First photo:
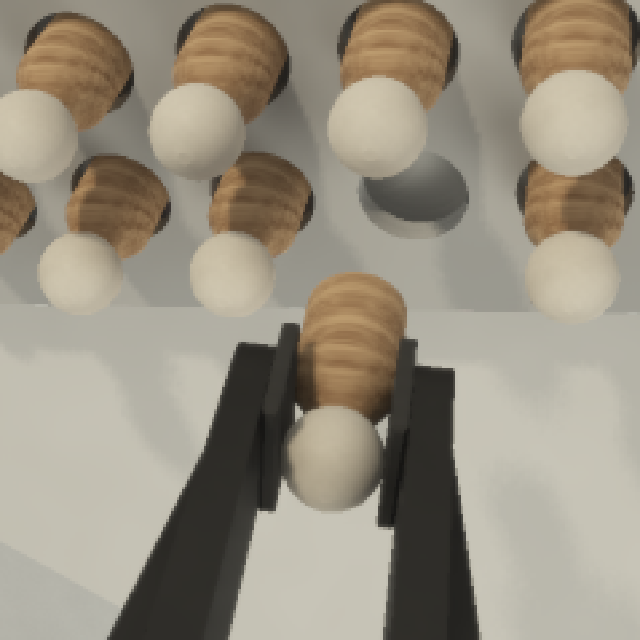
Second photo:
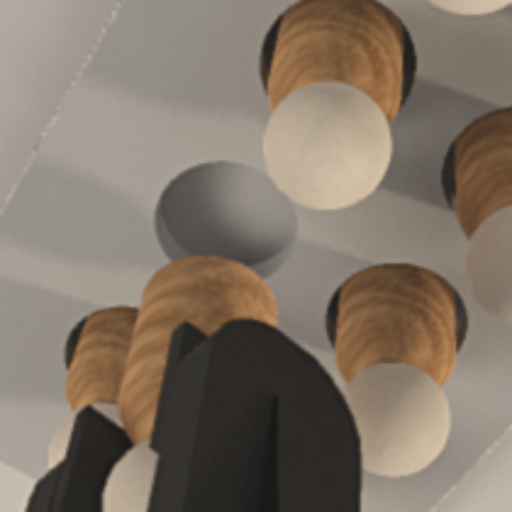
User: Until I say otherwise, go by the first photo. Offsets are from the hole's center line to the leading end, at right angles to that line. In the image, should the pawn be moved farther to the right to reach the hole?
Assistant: Yes
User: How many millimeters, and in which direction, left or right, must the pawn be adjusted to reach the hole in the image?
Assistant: 4 mm, right
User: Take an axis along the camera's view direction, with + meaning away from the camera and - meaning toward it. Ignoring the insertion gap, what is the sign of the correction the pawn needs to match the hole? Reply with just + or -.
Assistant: -
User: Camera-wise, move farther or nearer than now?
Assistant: Nearer
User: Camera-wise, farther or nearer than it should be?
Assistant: Farther
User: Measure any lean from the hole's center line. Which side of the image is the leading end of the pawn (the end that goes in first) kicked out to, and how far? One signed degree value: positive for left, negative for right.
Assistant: 2.6°
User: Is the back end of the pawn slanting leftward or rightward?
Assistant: It slants rightward.
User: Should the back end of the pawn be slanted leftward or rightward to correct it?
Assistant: It should be slanted leftward.
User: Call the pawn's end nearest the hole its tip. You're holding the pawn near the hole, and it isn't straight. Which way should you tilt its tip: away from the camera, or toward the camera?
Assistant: toward
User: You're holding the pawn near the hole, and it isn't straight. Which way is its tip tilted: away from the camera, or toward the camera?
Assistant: away
